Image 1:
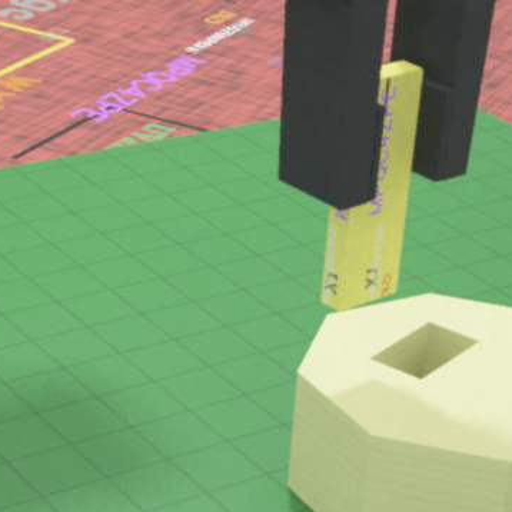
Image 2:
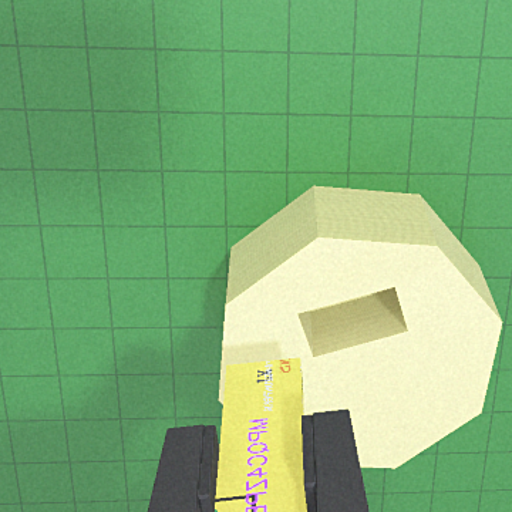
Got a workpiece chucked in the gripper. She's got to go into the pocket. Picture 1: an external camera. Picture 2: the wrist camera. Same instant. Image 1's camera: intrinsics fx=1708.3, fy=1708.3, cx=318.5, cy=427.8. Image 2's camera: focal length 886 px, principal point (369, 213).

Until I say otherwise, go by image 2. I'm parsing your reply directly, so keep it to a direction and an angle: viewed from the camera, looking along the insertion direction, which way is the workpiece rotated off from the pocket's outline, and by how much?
clockwise 12°
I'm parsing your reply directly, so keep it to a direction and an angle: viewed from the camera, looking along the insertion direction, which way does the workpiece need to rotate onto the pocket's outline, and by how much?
counterclockwise 12°
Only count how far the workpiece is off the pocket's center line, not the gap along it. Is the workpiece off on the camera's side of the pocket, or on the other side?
the camera's side
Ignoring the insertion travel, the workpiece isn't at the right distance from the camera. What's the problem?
It's too close to the camera.
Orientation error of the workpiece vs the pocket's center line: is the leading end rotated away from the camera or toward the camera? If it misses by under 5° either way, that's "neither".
neither
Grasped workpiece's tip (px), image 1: (358, 297)
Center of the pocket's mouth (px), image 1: (425, 349)
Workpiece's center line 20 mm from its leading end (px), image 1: (368, 206)
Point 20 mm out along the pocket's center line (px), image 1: (436, 265)
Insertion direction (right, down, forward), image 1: [-0.08, 0.86, 0.51]
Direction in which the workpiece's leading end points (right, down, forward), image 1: [-0.09, 0.86, 0.51]
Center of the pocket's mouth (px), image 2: (353, 322)
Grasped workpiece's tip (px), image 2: (264, 370)
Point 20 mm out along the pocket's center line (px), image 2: (360, 372)
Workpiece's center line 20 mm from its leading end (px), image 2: (263, 430)
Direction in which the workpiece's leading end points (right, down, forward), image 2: [-0.09, -0.45, 0.89]
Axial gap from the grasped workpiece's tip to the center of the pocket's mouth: 18 mm
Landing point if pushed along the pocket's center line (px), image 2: (265, 326)
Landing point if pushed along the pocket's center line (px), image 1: (350, 373)
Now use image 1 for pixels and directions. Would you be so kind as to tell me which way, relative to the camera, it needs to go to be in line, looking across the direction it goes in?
Away from the camera
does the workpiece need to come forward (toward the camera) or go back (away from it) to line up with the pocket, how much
back, 15 mm
